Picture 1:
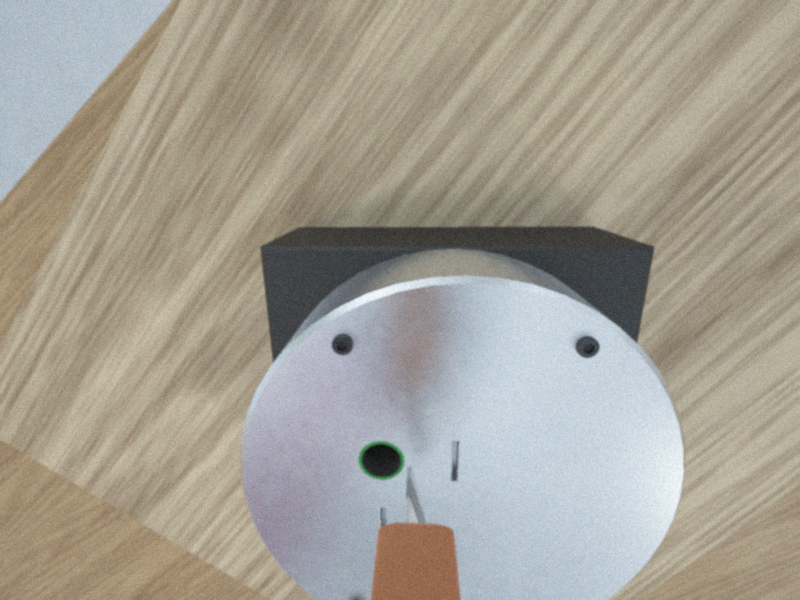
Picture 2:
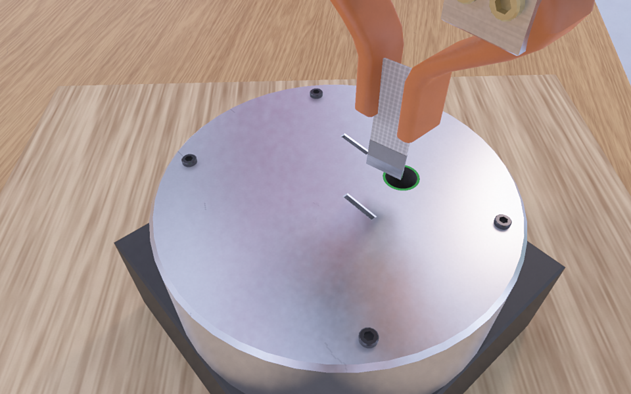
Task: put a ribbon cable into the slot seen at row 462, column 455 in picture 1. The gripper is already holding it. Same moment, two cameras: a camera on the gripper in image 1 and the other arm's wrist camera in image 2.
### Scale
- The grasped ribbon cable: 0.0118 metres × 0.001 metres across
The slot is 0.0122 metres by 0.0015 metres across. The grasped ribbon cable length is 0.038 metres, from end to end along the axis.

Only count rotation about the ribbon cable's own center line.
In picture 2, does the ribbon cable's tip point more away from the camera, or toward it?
Away
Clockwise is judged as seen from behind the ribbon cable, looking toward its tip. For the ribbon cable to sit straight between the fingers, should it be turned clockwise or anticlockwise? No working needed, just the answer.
Clockwise
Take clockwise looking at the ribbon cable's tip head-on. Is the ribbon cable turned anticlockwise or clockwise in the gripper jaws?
Clockwise
